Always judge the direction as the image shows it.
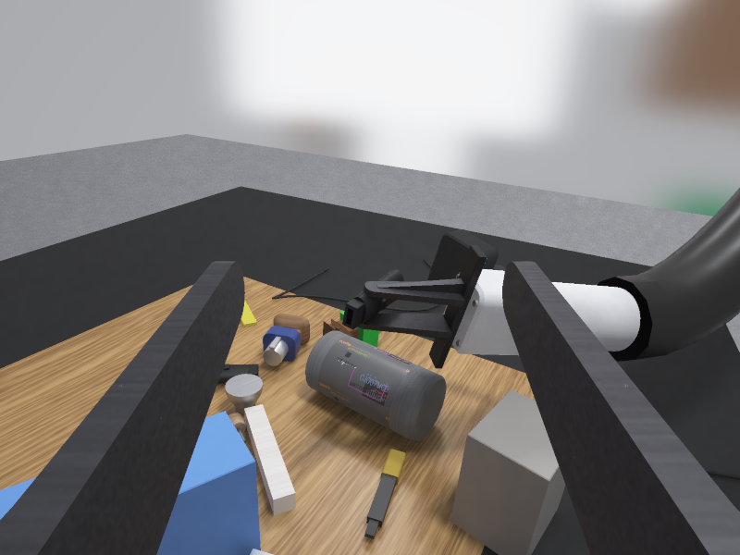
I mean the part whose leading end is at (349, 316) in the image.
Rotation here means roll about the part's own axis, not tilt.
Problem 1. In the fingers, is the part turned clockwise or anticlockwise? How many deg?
Anticlockwise, 4.4°
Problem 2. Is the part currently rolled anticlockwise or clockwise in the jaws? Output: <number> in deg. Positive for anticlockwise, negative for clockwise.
+4.4
